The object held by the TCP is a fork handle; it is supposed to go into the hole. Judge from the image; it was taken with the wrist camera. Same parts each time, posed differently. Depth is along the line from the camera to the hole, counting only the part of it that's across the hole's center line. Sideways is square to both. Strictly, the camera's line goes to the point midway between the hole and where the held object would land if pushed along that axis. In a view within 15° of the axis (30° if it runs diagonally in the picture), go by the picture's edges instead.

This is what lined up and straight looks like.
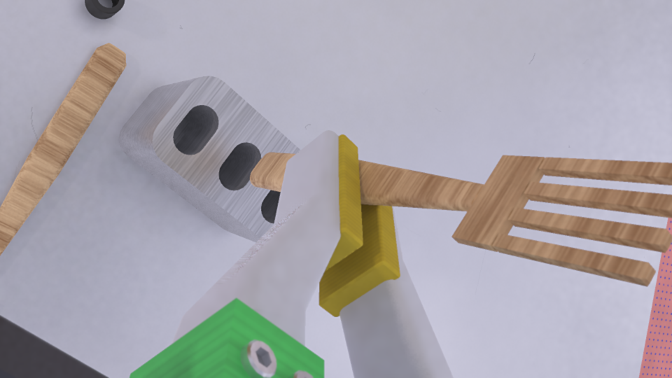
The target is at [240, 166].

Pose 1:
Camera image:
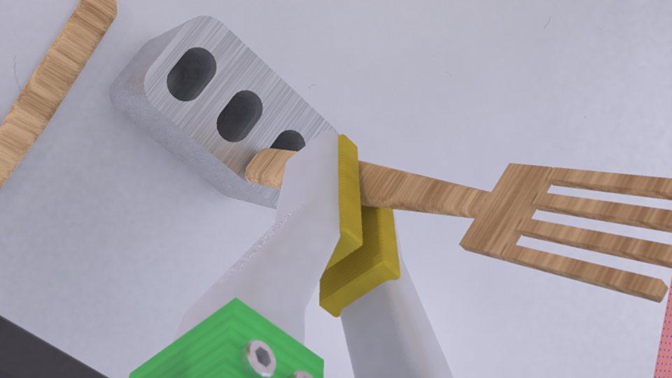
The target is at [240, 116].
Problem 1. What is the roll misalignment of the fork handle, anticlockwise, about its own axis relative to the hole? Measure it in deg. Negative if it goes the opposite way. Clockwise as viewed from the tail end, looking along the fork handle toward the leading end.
0
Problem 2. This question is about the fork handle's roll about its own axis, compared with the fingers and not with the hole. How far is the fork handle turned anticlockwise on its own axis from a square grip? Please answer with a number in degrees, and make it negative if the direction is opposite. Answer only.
0
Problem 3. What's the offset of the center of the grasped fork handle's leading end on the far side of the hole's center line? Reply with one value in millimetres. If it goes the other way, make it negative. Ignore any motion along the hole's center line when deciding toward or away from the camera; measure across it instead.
5

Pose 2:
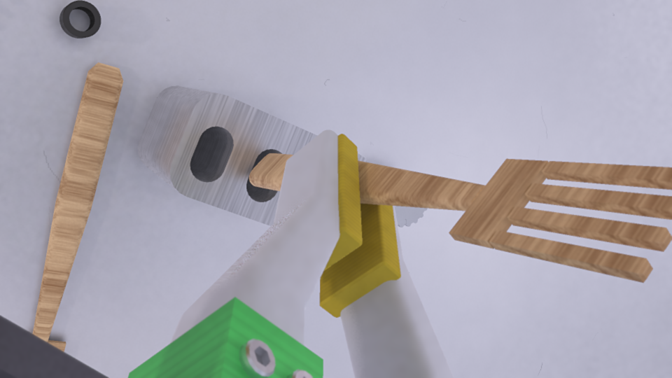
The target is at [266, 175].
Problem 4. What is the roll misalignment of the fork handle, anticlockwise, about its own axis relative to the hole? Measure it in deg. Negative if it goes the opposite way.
-24
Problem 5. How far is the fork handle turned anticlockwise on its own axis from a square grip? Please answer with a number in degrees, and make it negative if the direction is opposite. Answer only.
-7
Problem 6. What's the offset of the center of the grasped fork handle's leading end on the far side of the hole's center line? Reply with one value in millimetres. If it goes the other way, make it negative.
-4

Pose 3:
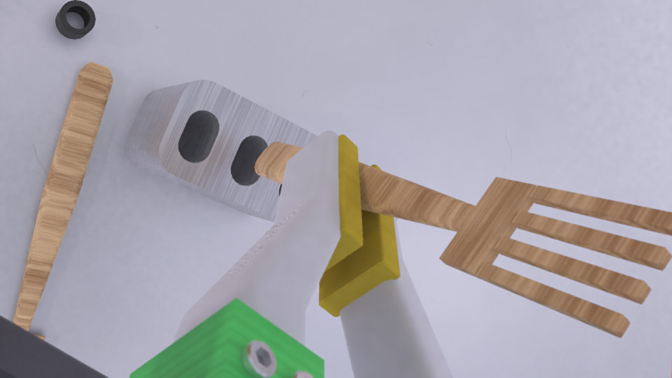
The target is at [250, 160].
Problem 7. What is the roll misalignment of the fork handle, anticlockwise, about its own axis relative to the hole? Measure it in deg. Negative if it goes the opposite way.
-14
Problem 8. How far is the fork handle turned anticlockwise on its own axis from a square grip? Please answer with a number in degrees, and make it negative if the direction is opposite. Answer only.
0
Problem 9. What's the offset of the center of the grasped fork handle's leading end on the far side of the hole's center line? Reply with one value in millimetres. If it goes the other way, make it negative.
-2

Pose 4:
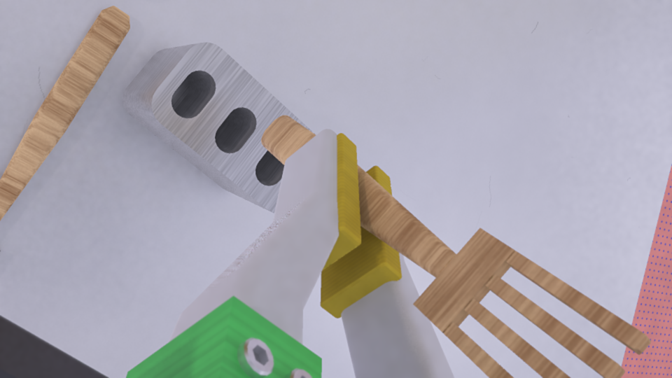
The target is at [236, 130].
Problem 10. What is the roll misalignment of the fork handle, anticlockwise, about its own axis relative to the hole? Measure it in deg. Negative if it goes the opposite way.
0
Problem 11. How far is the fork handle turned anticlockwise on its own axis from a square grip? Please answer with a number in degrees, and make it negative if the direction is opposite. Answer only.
-1
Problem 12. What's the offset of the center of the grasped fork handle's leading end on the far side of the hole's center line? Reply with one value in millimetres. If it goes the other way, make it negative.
2

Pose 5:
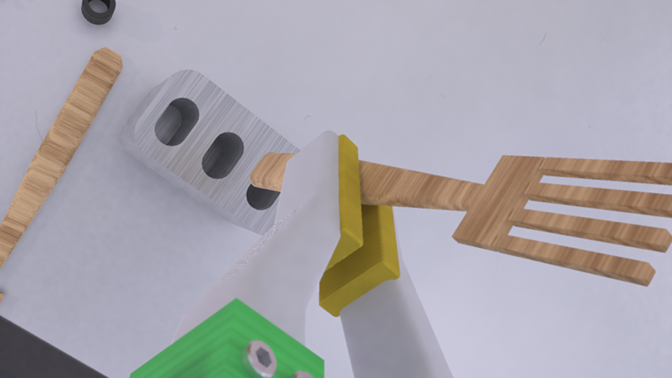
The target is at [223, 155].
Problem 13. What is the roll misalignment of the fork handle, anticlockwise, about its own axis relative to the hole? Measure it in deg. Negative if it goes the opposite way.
-2
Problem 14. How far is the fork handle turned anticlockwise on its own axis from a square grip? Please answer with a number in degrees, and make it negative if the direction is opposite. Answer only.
0
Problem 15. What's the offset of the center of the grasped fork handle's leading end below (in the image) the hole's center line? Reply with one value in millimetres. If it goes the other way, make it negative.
4

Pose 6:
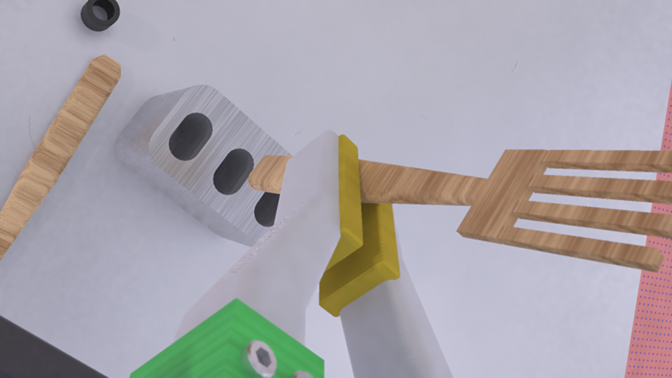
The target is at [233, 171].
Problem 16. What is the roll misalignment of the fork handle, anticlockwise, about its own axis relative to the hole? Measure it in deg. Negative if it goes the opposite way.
0
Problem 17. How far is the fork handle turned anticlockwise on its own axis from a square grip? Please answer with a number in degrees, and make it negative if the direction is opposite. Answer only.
0
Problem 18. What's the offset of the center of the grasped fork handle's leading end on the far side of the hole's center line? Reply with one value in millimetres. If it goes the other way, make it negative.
-2

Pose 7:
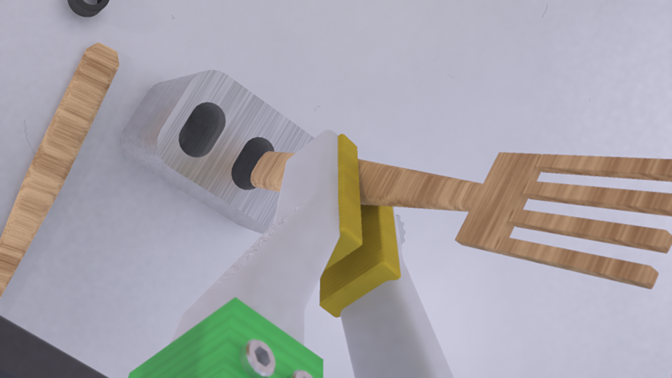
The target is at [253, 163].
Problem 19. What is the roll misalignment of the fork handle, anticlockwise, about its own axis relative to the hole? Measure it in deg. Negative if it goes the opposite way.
0
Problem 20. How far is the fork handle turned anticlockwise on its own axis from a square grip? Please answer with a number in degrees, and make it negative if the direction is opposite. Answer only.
6
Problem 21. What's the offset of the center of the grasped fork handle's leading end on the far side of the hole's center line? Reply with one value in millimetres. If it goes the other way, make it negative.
2
